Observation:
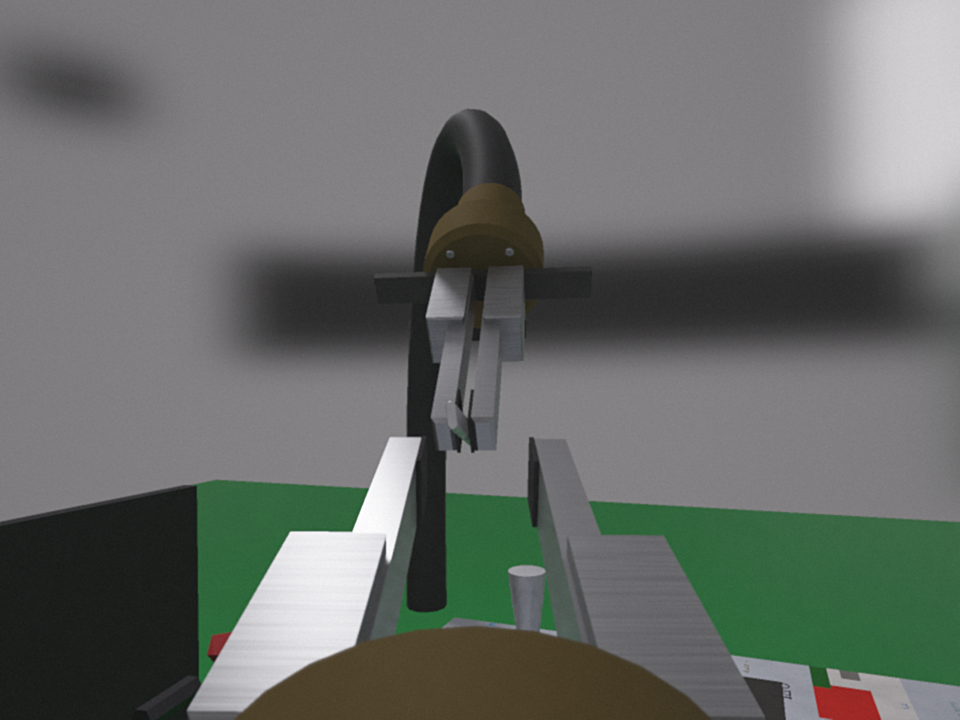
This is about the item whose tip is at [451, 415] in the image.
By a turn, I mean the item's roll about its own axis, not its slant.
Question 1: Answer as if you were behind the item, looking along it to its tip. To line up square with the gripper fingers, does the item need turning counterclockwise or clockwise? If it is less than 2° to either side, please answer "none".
Counterclockwise
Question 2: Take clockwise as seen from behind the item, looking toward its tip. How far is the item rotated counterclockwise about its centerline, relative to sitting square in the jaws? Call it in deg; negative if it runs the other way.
-7
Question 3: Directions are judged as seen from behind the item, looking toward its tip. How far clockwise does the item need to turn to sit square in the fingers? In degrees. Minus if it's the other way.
-7
